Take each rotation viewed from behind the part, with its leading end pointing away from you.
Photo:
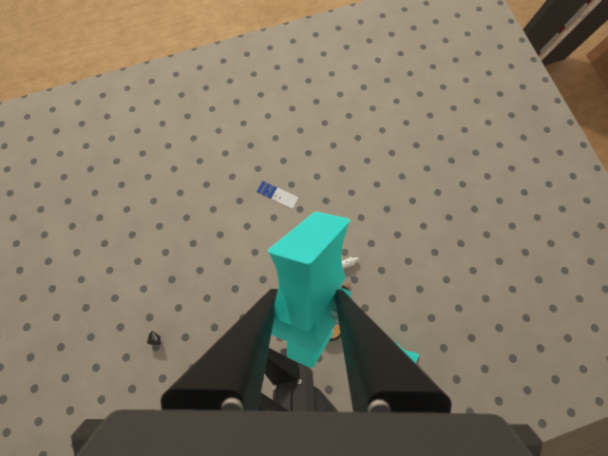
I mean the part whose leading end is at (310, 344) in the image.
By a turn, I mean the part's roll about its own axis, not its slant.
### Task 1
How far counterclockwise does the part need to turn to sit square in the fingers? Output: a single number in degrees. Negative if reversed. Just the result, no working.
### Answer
28
